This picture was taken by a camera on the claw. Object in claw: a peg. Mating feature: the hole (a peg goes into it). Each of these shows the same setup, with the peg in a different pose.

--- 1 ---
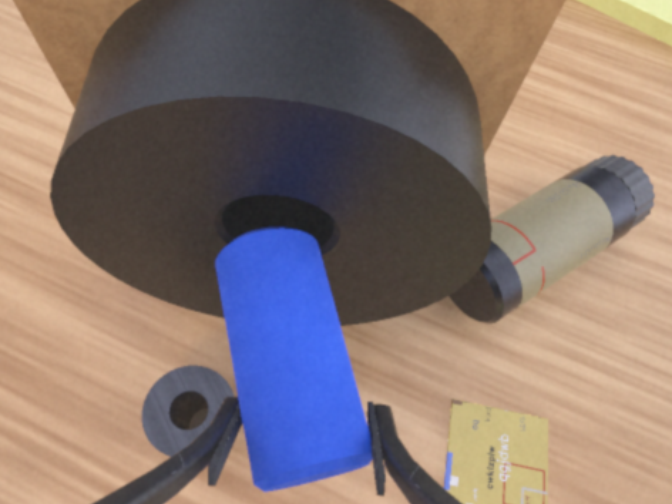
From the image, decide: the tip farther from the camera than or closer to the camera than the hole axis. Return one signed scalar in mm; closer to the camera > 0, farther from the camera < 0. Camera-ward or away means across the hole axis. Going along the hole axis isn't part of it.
-4.9

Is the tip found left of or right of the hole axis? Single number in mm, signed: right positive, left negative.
-2.5

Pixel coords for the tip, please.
(266, 252)

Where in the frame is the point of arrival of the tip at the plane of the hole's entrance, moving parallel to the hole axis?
(268, 239)

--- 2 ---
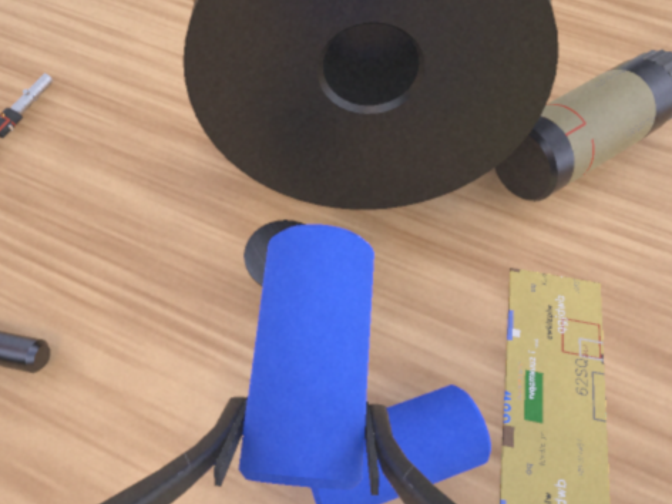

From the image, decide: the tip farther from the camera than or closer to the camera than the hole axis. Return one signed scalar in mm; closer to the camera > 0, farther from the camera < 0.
-3.2

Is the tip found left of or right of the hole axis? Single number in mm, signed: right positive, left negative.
-12.8

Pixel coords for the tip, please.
(321, 246)

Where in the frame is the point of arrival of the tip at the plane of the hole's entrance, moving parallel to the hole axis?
(332, 79)
